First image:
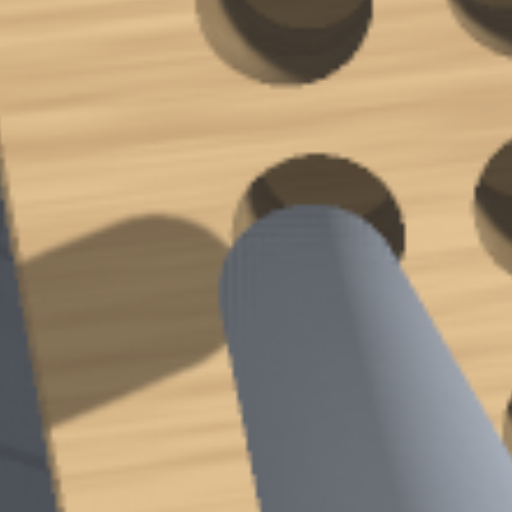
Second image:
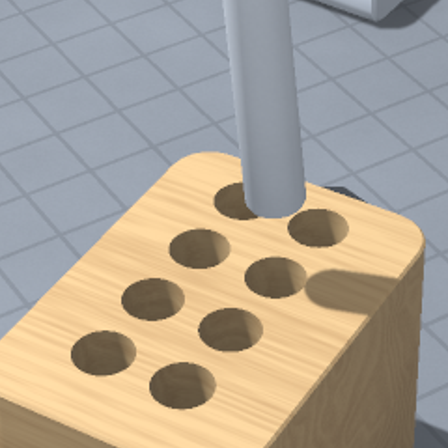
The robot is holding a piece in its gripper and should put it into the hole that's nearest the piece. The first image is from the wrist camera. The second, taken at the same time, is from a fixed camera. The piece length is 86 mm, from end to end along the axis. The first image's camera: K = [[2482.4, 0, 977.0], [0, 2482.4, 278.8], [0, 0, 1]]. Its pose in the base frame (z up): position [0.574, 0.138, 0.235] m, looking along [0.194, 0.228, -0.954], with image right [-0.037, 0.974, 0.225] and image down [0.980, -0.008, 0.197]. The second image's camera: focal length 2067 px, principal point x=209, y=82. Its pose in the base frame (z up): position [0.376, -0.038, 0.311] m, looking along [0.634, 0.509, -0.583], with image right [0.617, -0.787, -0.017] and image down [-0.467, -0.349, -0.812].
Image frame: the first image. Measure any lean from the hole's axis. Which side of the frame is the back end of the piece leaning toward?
Right
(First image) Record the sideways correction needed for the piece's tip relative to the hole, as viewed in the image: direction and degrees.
Right, 5.8°
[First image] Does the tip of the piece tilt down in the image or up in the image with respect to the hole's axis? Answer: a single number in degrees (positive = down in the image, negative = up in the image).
0.1
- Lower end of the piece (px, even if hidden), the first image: x=309, y=288
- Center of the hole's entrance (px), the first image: x=319, y=237
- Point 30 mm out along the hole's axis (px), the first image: x=304, y=332
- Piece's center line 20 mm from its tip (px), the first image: x=336, y=359
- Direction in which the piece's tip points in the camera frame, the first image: [-0.32, -0.19, 0.93]
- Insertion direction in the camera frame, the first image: [-0.22, -0.20, 0.95]
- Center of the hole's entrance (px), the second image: x=275, y=277
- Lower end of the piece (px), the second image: x=276, y=202
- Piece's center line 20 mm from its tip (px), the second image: x=266, y=108
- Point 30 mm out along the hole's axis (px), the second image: x=276, y=146
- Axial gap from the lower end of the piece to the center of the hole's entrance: 17.6 mm
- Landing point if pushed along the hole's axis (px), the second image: x=276, y=277
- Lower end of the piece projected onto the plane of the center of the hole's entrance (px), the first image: x=318, y=237
